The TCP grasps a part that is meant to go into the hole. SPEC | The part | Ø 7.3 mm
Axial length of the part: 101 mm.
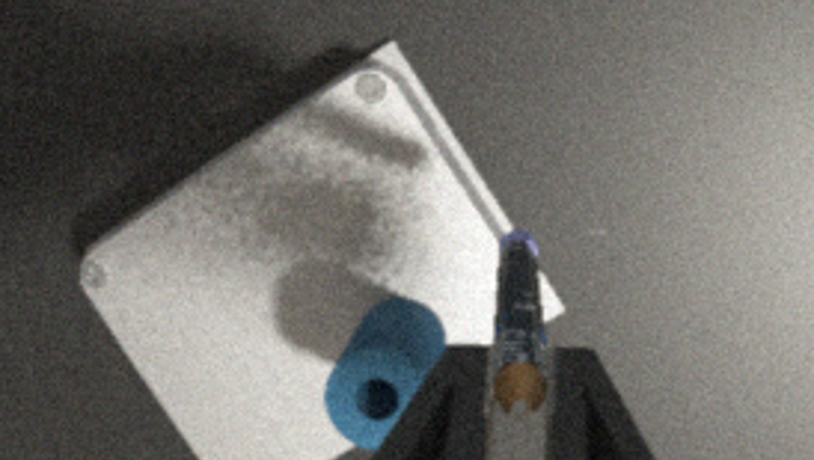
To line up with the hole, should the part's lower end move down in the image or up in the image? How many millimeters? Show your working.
Leading end at (517, 247), hole at (377, 399)
Gap along the axis ≈ 11.6 mm
Pushed straight in, it lands at (518, 237)
Its miss has a component of 163.1 px up in the image
Scale that way ≈ 4.87 px/mm
Offset = 163.1 / 4.87 = 33.5 mm
=> 33.5 mm down
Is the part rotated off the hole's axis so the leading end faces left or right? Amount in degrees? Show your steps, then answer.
Leading end at (517, 247)
50 mm back along its center line: (518, 309)
If it were straight, that would be at (510, 308)
The difference has a component of 7.8 px right
At about 6.75 px/mm, that's 7.8 / 6.75 = 1.2 mm
Its back end leans asin(1.2 / 50) = 1° that way, so its leading end points left
=> 1 degree left
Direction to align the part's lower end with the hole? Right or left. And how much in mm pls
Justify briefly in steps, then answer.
Leading end at (517, 247), hole at (377, 399)
Gap along the axis ≈ 11.6 mm
Pushed straight in, it lands at (518, 237)
Its miss has a component of 144.7 px right
Scale that way ≈ 5.0 px/mm
Offset = 144.7 / 5.0 = 28.9 mm
=> 28.9 mm left
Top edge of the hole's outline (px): (376, 377)
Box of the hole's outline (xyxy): [355, 378, 399, 421]
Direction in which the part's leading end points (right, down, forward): [-0.04, -0.18, 0.98]
